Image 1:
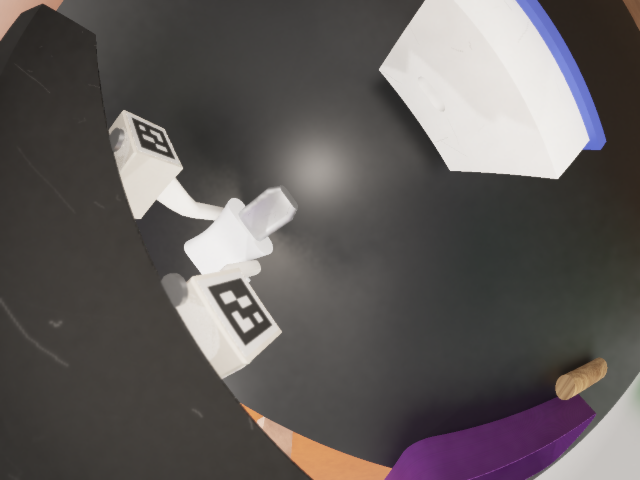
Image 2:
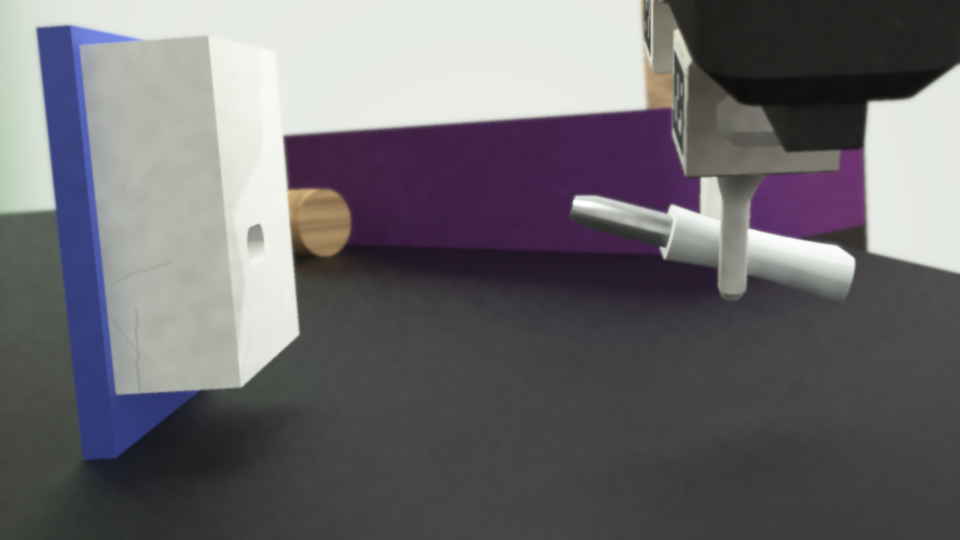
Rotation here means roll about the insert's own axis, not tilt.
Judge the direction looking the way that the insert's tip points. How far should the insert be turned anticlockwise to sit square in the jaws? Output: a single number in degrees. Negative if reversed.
17

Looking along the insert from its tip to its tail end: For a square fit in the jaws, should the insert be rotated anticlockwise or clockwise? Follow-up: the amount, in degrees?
clockwise, 17 degrees

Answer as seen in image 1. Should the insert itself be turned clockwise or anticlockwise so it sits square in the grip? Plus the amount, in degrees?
clockwise, 17 degrees
